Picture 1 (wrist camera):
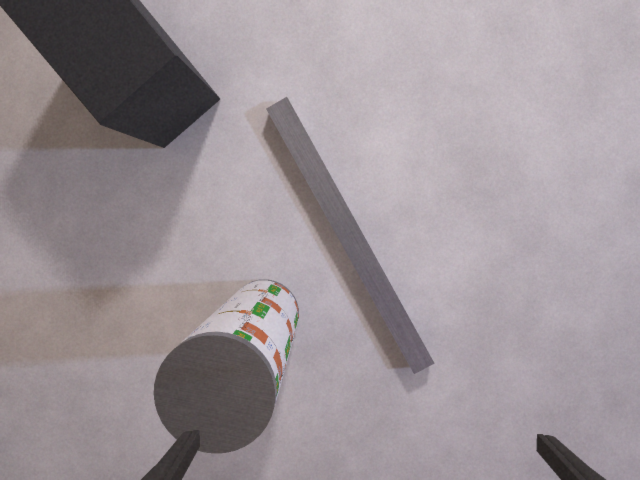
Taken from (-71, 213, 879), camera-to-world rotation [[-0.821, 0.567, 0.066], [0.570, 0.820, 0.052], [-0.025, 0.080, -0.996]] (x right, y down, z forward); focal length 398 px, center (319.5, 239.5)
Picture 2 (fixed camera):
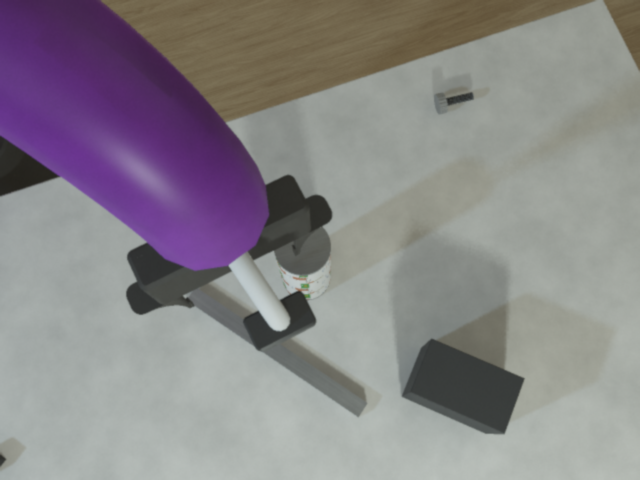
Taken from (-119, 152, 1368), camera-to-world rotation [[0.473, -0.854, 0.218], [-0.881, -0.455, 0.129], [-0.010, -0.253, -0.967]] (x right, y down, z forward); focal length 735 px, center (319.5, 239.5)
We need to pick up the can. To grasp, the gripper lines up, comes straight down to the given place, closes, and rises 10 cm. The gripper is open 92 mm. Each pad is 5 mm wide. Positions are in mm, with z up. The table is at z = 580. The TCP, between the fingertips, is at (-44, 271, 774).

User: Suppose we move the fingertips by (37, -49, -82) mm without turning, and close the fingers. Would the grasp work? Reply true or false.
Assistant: false
